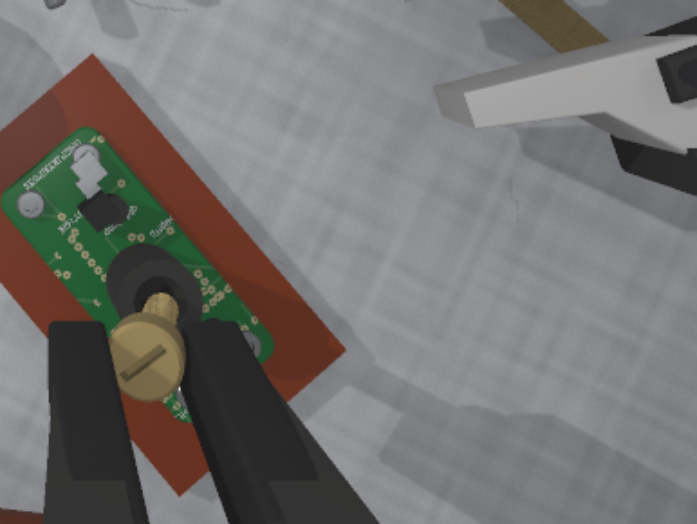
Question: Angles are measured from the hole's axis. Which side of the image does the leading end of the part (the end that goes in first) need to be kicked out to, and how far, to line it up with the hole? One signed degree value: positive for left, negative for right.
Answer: 18°

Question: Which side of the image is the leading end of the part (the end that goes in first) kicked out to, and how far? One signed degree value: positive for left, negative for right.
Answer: -18°

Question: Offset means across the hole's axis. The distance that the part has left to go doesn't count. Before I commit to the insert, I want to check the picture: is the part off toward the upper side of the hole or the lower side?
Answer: It's off toward the lower side in the picture.

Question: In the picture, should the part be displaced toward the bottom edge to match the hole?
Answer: No

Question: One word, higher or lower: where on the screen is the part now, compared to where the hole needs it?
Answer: lower
